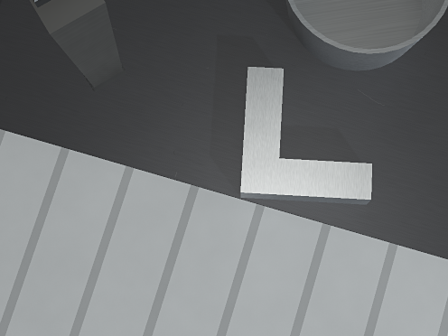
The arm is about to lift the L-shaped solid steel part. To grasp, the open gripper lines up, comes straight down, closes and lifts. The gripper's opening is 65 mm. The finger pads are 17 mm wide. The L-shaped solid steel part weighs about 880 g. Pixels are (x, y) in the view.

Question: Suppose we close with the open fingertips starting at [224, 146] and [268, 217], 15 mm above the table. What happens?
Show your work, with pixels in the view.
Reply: Way in: clear.
The fingers overlap it by 9 mm from their tips.
They meet a corner or a slope.
That's too steep for friction to hold.
Answer: It slips out as the fingers close.
